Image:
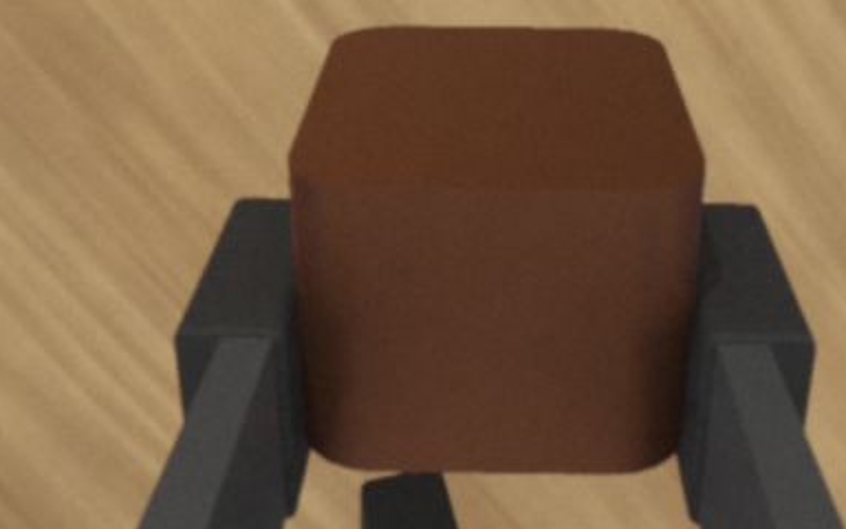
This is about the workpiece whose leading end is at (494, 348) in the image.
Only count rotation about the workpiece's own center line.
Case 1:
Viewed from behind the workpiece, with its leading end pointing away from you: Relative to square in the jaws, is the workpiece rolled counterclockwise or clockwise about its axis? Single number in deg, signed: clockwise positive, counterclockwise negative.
0
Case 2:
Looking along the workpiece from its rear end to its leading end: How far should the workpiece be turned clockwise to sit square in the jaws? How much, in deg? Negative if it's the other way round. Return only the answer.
0
